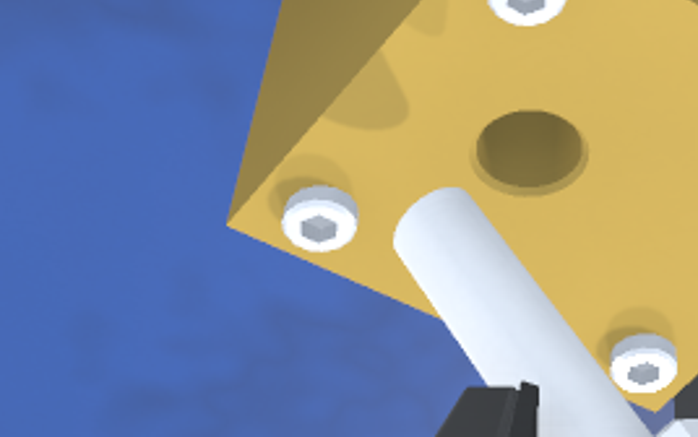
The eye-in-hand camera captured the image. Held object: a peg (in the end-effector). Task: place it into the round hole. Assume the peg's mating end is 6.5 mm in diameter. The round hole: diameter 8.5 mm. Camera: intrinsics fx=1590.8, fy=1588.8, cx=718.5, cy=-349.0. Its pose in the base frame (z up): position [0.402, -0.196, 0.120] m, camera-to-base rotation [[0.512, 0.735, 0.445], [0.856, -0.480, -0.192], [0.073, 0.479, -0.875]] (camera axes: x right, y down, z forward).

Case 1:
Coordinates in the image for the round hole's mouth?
[529, 154]

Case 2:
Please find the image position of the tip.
[433, 223]

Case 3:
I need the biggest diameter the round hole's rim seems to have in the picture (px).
107 px

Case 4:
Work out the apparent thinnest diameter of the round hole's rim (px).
77 px

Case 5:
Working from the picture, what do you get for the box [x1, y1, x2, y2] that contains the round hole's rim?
[475, 115, 582, 192]

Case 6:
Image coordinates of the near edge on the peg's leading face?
[434, 191]

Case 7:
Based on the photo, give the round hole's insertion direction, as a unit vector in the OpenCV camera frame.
[-0.07, -0.48, 0.87]

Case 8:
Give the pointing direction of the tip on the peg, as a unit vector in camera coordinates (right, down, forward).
[-0.60, -0.40, 0.69]

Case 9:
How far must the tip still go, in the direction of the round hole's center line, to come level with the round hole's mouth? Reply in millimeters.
7.4 mm

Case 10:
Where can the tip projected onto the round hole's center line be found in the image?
[526, 228]

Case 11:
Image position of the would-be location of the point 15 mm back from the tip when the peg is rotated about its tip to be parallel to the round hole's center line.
[414, 402]

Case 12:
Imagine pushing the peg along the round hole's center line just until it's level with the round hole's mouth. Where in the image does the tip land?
[441, 149]

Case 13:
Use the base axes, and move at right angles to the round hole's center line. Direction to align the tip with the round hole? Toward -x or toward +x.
+x

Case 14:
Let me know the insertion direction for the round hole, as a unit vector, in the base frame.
[0.00, 0.00, -1.00]

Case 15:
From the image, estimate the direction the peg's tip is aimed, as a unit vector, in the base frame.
[-0.29, -0.45, -0.84]

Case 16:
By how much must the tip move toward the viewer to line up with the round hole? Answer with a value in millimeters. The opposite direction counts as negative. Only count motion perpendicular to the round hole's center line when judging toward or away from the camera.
-0.2

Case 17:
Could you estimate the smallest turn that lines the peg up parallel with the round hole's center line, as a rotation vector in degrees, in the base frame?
[27, -18, 0]

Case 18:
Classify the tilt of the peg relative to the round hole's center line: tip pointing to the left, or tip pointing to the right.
left

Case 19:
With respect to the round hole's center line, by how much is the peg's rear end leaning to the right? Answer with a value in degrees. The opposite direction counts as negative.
32

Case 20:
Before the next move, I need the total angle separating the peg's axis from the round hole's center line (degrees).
32°

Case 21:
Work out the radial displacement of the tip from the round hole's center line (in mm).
6.9 mm
